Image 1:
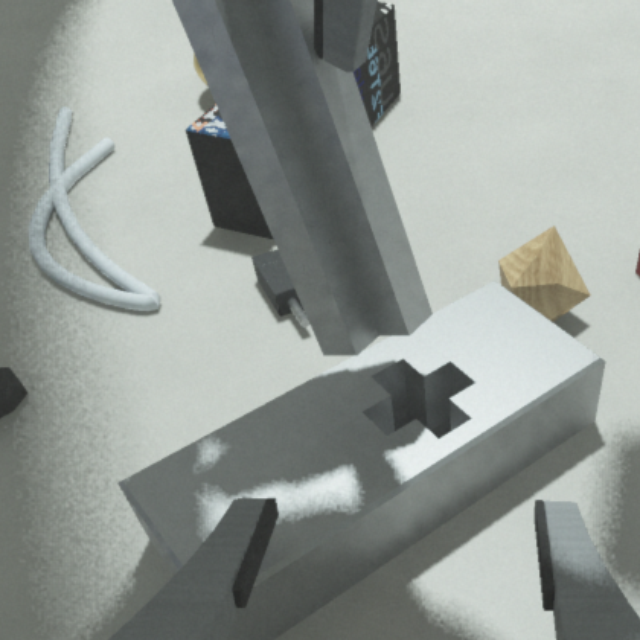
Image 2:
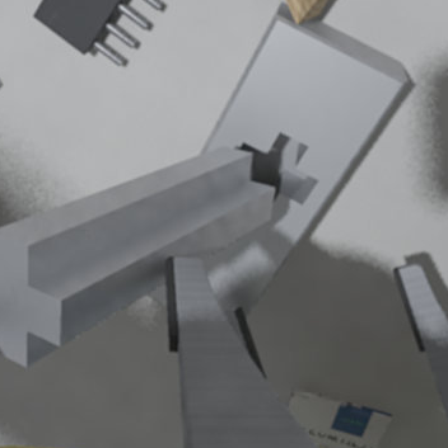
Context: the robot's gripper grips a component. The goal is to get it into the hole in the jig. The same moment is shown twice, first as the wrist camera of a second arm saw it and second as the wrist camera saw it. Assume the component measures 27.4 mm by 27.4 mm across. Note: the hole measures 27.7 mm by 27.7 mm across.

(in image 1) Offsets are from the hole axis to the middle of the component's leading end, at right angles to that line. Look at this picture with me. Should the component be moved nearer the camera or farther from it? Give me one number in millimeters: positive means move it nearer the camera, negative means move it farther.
+7 mm
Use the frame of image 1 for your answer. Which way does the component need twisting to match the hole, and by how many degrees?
Clockwise, 23°
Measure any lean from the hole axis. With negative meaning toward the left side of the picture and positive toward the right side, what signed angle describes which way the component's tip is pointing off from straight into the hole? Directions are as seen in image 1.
+13°
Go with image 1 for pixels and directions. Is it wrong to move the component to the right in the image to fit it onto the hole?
No
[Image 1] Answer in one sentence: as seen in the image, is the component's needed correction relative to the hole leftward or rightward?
Its needed correction is rightward.
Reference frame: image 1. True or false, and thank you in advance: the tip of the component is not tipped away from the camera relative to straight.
True
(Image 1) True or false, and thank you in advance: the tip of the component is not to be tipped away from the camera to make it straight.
False
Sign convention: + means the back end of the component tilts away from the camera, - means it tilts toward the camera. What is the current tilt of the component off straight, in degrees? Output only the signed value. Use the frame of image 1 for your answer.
+18
